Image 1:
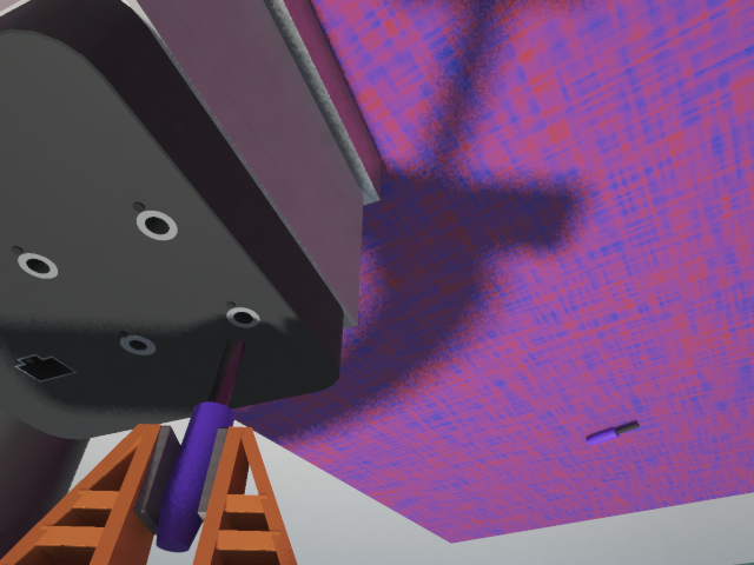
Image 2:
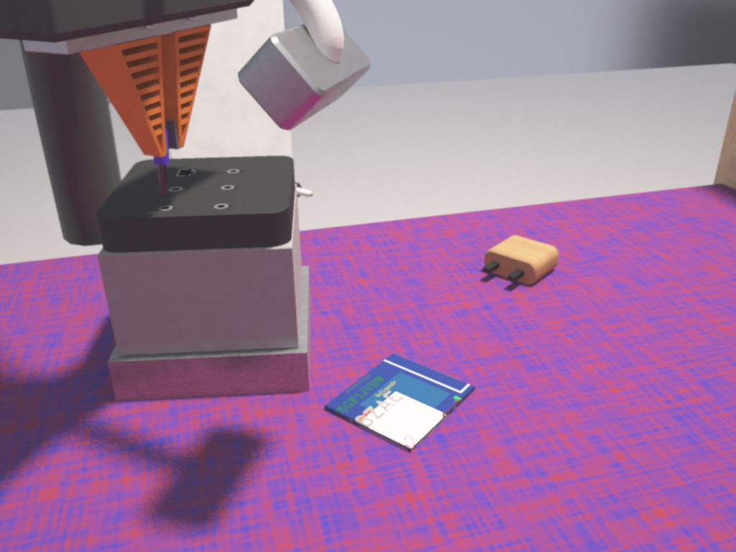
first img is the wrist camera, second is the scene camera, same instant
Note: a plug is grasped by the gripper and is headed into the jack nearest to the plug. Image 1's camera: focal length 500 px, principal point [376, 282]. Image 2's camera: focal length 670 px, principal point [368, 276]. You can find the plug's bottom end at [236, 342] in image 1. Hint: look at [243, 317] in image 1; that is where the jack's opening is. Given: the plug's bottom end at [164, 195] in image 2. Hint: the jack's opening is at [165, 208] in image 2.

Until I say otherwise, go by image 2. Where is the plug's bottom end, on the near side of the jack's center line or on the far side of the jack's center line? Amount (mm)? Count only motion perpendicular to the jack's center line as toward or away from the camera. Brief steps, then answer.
Image 2: tip at [164, 195], jack at [165, 208]
Image 1: tip at [236, 342], jack at [243, 317]
Let g be the gap along the axis, d the offset away from image 2's camera, and s the offset to the right in image 2
s ≈ 0.5 mm
In image 2 it looks 6.9 mm out along the axis: 0.94 g + 0.34 d = 6.9
In image 1 it looks -0.1 mm across the axis (right is positive): -0.58 d - 0.82 s = -0.1
Solving: g = 7.5 mm, d = -0.5 mm
Answer: Near side, 0.5 mm

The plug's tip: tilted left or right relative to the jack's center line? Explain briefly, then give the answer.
Tip at [164, 195]
10 mm back along its center line: [162, 177]
If it were straight, that would be at [161, 177]
The difference has a component of 1.4 px right
At about 1.96 px/mm, that's 1.4 / 1.96 = 0.7 mm
Its tail end leans asin(0.7 / 10) = 4° that way, so its tip points left
Answer: Left

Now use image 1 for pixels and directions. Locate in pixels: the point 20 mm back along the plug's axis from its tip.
[211, 422]

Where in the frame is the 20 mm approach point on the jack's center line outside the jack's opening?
[224, 393]

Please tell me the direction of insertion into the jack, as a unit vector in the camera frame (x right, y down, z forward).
[0.01, -0.73, 0.68]

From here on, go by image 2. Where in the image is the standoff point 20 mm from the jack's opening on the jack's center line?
[159, 172]

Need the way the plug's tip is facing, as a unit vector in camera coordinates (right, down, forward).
[-0.06, 0.89, 0.44]

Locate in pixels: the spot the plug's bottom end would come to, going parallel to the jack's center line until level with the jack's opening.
[166, 208]

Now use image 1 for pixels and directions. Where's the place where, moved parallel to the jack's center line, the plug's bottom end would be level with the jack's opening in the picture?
[243, 315]

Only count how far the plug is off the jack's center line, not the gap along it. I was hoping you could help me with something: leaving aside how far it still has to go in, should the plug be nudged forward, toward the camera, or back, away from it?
back

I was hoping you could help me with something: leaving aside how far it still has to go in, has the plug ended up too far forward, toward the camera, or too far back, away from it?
forward
